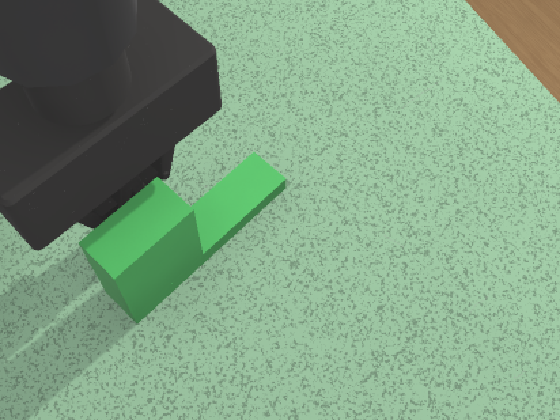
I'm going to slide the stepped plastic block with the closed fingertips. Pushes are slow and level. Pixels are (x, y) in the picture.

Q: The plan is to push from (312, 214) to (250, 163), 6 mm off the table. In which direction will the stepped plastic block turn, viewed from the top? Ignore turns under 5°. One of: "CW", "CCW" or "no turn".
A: CCW
